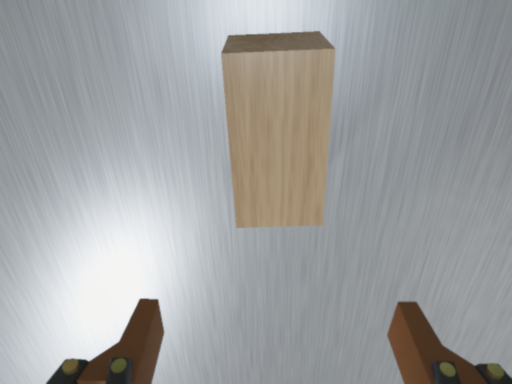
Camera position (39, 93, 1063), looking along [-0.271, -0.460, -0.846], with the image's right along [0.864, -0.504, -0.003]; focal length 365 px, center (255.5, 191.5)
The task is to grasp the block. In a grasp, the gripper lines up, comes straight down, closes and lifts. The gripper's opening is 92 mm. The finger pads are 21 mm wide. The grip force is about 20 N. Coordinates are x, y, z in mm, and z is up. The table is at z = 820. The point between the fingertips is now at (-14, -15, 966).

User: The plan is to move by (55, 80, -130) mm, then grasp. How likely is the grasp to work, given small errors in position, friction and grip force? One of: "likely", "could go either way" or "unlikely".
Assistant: unlikely

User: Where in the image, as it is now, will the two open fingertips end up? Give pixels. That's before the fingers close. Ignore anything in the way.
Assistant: (201, 9) and (366, 12)
